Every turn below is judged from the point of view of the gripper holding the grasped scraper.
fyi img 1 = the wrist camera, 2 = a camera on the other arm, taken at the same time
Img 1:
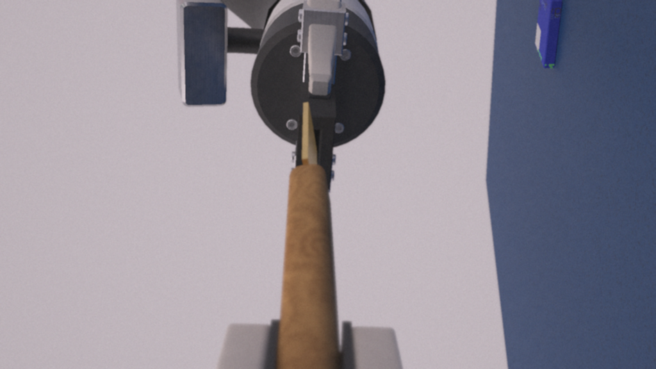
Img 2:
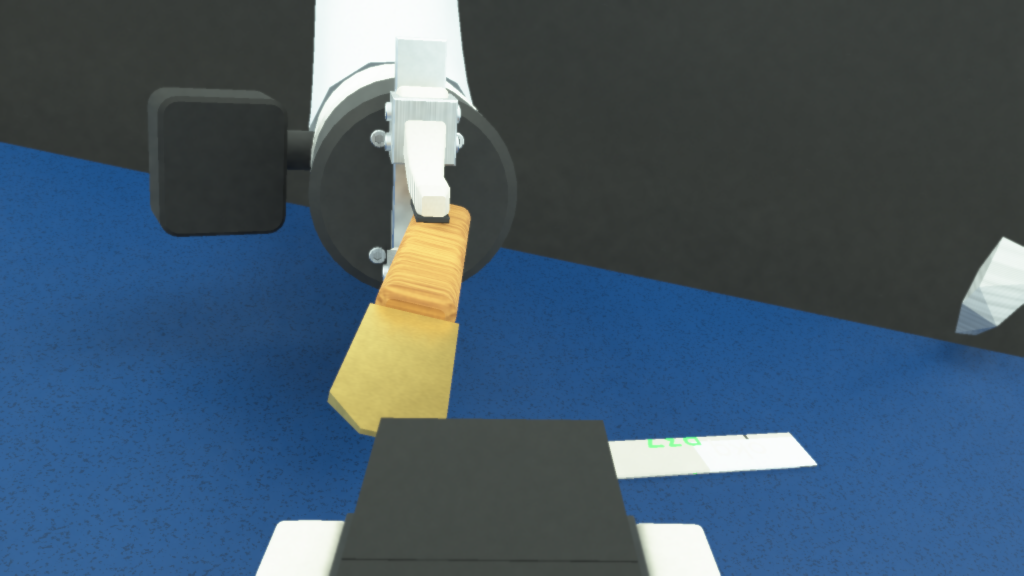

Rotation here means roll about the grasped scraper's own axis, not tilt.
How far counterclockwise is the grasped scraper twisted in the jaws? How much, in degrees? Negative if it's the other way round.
11
